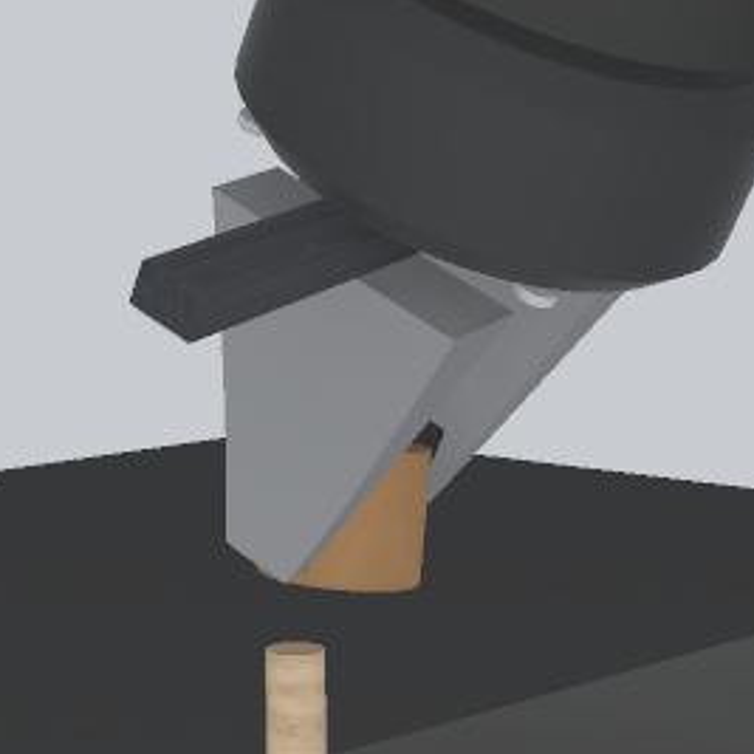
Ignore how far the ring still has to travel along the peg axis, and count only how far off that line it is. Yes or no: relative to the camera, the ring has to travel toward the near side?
Yes
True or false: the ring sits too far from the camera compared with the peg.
True
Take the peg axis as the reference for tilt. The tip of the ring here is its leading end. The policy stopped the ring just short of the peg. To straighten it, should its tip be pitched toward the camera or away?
Its tip should be pitched away from the camera.
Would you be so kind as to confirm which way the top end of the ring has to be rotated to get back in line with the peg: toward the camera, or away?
Toward
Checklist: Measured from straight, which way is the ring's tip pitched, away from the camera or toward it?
The tip is pitched 2.1° toward the camera.
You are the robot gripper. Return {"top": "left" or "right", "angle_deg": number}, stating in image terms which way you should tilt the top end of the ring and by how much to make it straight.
{"top": "left", "angle_deg": 5.6}
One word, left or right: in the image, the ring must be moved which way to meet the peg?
left
